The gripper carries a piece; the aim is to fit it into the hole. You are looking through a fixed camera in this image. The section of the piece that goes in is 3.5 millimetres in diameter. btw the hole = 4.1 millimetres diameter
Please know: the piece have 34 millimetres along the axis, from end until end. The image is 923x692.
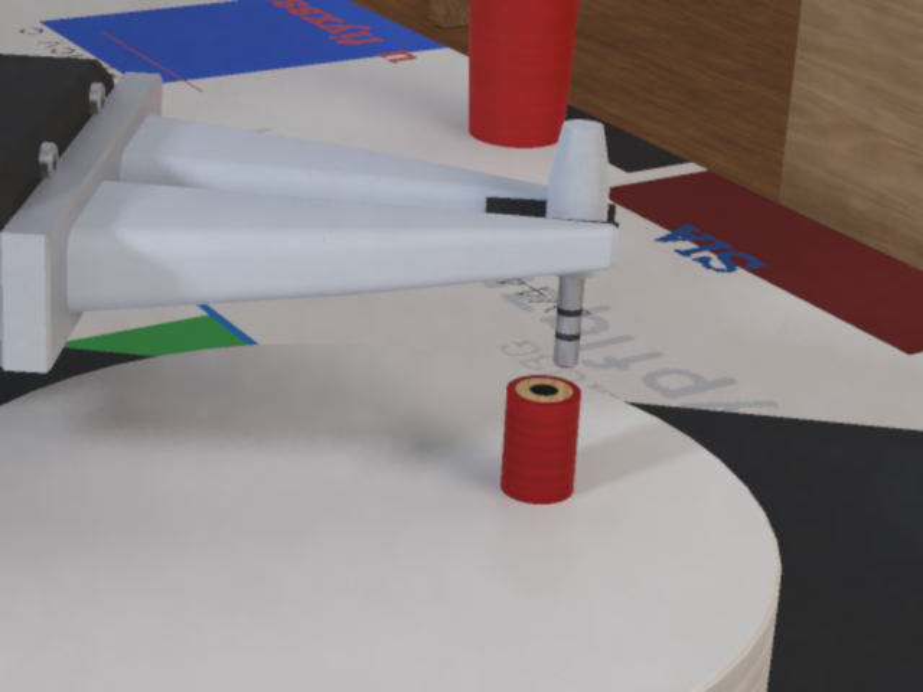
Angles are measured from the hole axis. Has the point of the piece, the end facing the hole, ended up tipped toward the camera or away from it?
Toward the camera
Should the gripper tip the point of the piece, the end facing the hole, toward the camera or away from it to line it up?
Away from it
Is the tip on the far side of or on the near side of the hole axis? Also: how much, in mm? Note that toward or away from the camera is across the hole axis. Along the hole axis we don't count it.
4.7 mm to the far side
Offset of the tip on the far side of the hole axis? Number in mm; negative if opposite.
4.7
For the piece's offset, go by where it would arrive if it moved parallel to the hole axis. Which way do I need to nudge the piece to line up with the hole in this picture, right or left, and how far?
Left, 2.7 mm
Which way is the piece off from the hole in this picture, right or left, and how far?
Right, 2.7 mm
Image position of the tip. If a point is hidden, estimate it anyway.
x=565, y=365
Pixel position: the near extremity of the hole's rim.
x=543, y=396
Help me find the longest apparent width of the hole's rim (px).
30
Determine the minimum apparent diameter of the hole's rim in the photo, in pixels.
12
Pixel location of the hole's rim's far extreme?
x=544, y=384
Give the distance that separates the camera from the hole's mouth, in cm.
29.5 cm
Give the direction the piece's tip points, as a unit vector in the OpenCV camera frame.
[-0.05, 0.94, 0.34]
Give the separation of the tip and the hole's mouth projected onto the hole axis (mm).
1.9
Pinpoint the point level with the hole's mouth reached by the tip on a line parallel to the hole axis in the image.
x=564, y=377
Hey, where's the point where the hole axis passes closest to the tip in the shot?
x=544, y=377
